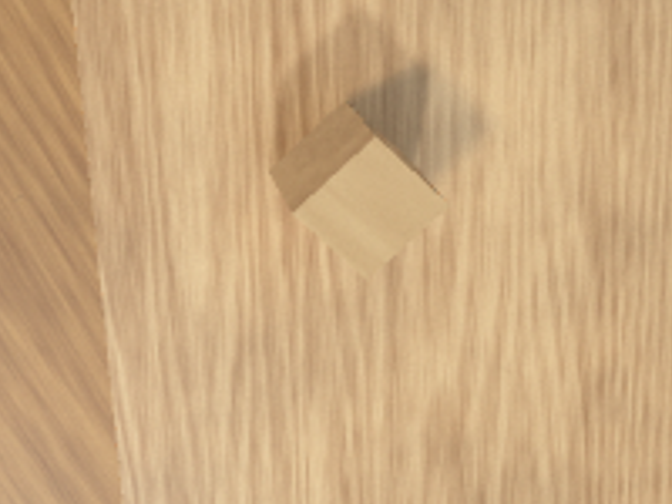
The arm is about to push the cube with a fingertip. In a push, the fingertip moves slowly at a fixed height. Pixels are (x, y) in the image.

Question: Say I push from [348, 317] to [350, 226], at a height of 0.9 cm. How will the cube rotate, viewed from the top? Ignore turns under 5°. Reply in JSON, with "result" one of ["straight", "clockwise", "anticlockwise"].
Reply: {"result": "straight"}
